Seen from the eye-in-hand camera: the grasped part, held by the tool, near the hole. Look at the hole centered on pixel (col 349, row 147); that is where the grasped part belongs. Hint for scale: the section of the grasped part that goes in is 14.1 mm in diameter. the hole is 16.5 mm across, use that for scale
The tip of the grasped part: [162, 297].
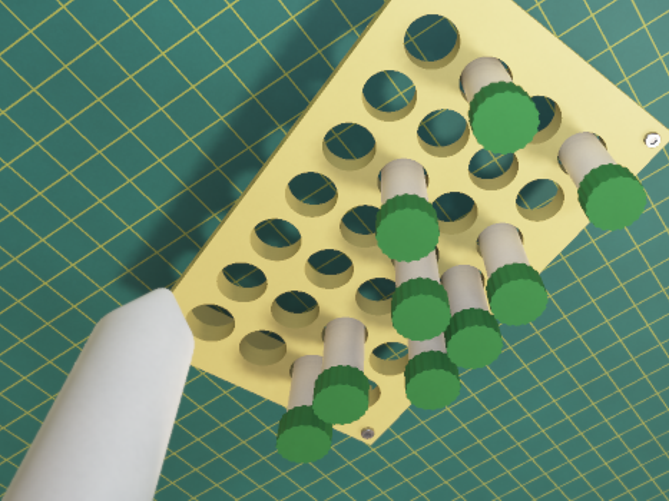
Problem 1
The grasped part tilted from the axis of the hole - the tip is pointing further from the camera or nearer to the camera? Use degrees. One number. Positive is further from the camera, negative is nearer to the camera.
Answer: 6.8

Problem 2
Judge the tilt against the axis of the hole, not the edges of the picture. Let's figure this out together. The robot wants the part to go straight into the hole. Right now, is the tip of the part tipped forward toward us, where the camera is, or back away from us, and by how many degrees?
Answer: Back away from us, 6.8 degrees.

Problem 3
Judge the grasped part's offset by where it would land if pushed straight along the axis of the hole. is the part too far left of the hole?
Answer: yes

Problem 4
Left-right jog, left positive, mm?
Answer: -30 mm

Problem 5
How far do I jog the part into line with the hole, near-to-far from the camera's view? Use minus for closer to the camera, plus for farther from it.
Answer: +7 mm

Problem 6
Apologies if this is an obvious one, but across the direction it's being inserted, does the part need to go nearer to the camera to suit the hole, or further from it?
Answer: further

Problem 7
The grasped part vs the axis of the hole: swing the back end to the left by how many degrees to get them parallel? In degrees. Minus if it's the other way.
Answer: 3.5

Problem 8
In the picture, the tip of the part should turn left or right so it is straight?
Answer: right
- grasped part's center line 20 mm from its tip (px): [129, 379]
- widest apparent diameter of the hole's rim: 54 px
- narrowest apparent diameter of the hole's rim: 48 px
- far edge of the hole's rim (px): [342, 170]
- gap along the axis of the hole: 8.9 cm
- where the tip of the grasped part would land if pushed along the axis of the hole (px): [254, 102]
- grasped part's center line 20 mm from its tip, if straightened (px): [117, 392]
